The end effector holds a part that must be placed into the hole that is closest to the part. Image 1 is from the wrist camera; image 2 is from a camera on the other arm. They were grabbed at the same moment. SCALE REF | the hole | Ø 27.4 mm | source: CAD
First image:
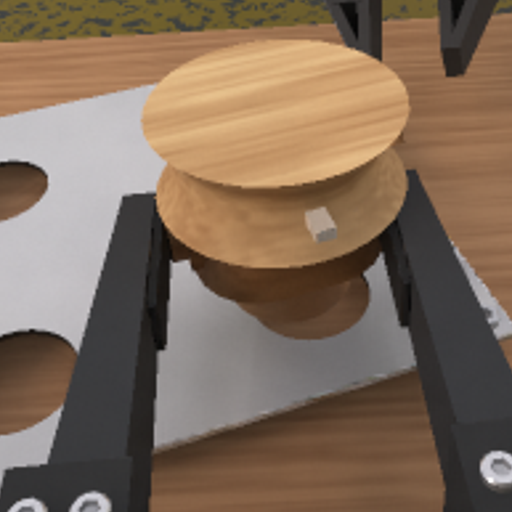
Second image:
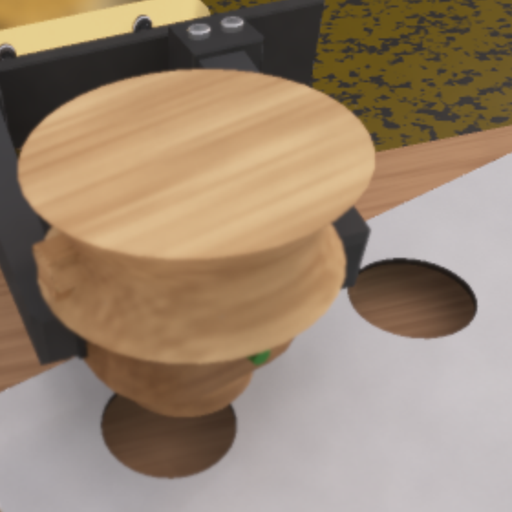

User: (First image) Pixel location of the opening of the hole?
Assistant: (309,293)

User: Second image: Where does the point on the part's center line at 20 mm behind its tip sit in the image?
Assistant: (185,286)

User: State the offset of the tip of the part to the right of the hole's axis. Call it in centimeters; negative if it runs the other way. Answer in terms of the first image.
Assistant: -0.44

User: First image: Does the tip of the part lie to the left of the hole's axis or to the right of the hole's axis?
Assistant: Left

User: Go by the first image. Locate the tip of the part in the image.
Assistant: (288,278)

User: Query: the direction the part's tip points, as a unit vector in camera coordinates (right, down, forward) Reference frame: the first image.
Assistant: [0.05, 0.81, 0.58]

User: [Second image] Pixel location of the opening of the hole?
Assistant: (168,421)

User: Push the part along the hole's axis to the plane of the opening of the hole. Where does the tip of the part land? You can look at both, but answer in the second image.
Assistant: (181,399)

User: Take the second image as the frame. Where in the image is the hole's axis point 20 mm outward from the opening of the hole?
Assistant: (168,352)

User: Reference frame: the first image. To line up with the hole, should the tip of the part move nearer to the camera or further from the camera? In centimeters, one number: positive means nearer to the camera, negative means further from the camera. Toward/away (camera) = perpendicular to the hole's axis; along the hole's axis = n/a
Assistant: -0.49

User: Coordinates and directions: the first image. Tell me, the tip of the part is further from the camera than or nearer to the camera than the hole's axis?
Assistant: Nearer

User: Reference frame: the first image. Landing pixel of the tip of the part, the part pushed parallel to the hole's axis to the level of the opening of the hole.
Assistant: (291,311)

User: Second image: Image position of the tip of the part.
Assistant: (182,365)

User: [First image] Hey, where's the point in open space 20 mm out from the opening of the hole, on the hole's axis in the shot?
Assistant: (306,227)

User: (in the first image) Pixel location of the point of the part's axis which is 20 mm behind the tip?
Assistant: (283,207)

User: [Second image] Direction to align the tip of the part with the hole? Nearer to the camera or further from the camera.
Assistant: Nearer

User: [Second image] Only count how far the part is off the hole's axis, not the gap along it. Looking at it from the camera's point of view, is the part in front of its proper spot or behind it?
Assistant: behind
